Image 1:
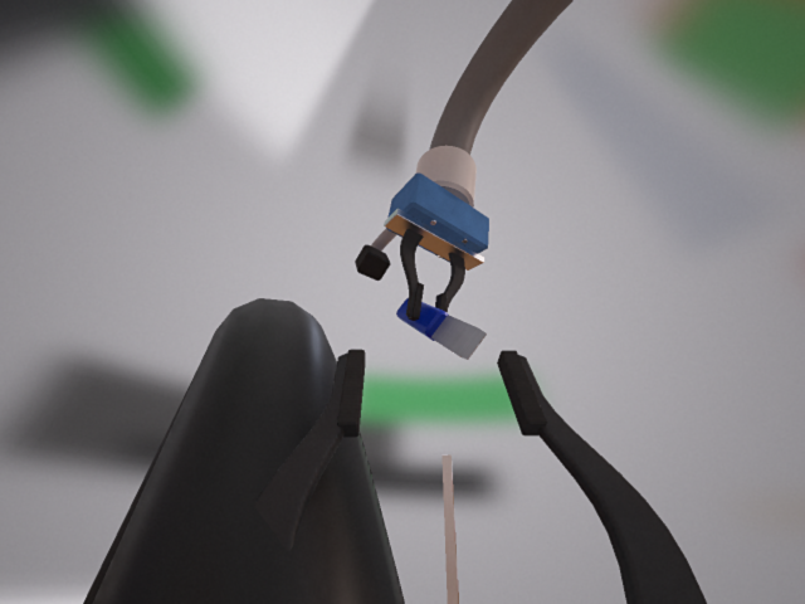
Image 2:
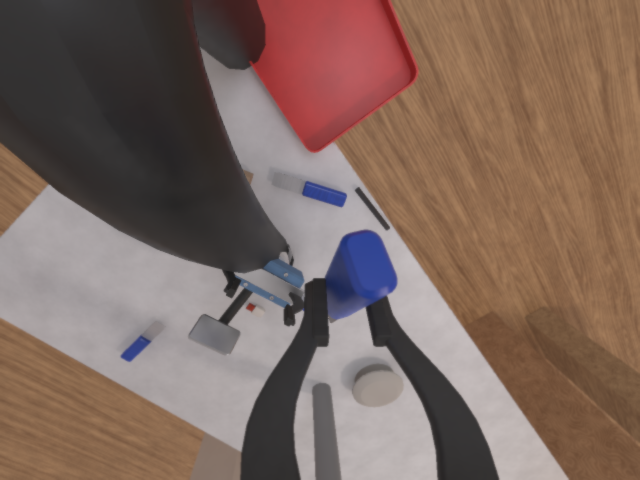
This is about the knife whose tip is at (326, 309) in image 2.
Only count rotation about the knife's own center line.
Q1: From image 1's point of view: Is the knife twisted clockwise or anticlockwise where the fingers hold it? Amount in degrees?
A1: clockwise, 15.7°
